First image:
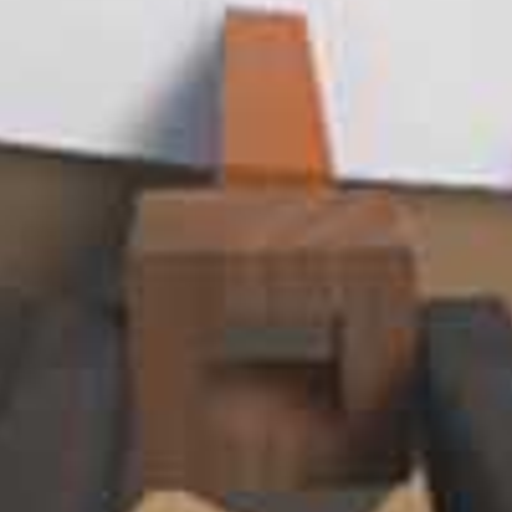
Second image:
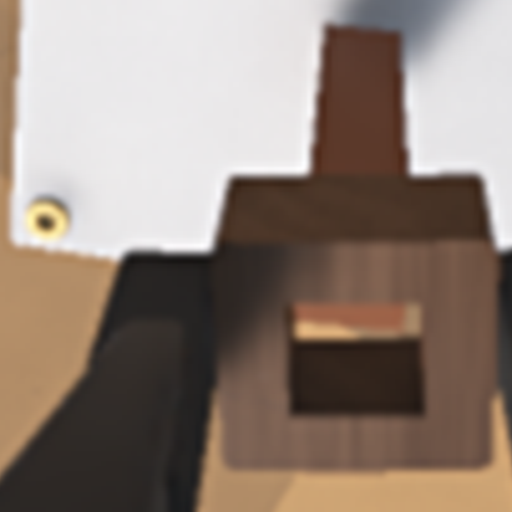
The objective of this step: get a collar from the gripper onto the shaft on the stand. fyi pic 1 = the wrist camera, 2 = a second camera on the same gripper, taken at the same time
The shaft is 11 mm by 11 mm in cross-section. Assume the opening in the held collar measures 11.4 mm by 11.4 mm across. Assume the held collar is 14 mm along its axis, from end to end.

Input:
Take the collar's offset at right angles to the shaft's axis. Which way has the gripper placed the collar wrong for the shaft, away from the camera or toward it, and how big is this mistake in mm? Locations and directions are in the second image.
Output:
Toward the camera, 5 mm.
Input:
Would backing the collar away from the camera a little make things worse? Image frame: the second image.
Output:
No
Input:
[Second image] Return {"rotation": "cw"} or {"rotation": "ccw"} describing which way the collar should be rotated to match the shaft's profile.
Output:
{"rotation": "cw"}
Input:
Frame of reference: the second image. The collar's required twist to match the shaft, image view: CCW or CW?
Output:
CW
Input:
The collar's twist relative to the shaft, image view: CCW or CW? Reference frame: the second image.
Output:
CCW
